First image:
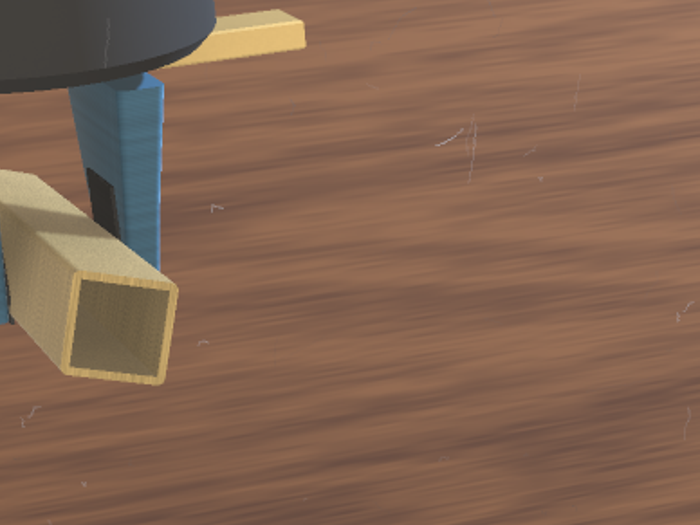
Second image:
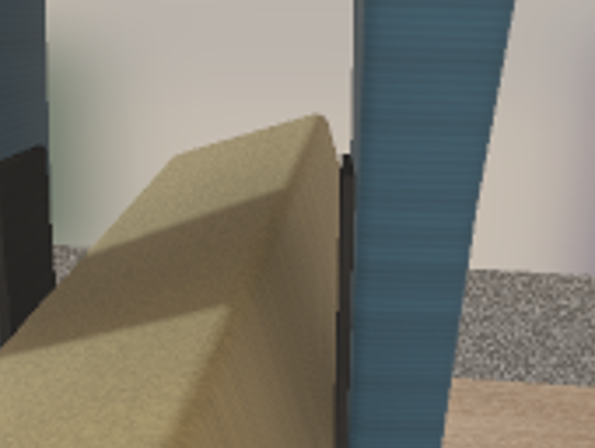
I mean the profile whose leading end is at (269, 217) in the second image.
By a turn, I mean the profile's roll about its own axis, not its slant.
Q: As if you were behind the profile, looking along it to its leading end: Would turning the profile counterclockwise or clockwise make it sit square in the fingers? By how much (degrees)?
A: 17° clockwise
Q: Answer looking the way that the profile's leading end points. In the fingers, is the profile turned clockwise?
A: no
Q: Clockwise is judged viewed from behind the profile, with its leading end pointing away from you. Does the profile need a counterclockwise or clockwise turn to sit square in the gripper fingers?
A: clockwise
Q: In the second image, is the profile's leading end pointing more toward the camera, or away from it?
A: away
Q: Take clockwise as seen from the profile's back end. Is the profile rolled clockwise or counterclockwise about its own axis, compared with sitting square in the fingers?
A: counterclockwise
